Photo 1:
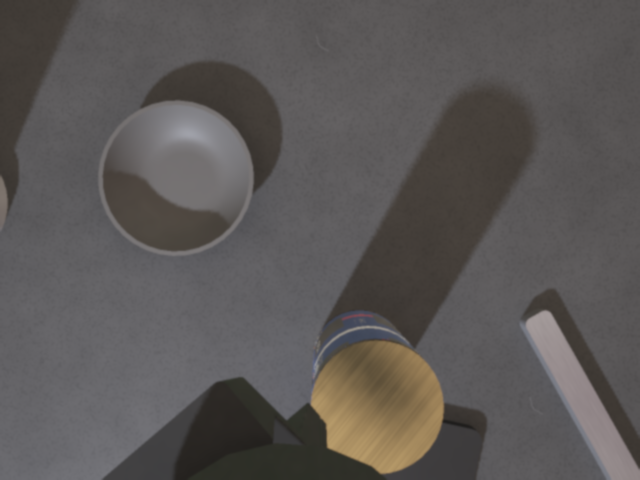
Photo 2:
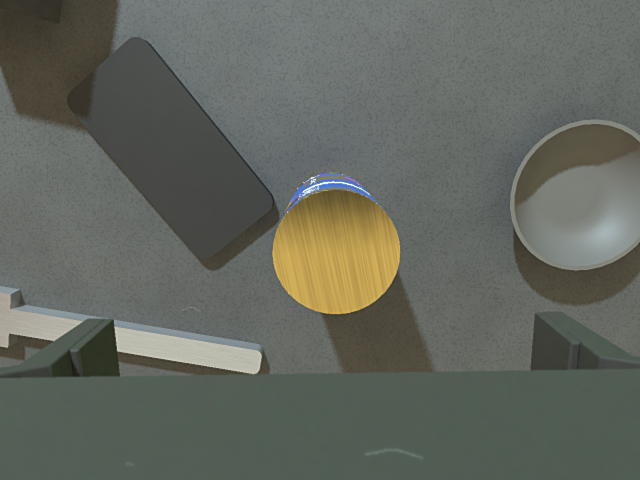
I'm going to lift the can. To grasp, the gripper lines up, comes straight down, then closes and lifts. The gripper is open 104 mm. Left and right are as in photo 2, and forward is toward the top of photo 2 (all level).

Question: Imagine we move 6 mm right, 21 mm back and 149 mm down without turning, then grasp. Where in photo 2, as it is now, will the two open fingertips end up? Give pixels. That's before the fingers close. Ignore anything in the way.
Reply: (240, 271) and (425, 269)

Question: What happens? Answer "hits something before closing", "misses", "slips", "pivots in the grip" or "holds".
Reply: holds

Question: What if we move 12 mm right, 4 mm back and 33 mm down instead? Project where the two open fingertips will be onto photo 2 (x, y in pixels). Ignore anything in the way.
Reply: (197, 320) and (522, 315)

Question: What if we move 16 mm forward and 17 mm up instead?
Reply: (78, 317) and (572, 309)

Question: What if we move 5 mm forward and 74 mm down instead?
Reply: (193, 261) and (453, 257)

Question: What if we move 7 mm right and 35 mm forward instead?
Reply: (136, 215) and (576, 208)

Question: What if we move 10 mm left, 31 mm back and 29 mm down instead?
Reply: (131, 403) and (452, 399)

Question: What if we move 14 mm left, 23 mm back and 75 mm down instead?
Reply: (163, 326) and (414, 322)

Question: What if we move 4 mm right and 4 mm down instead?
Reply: (139, 347) and (538, 341)
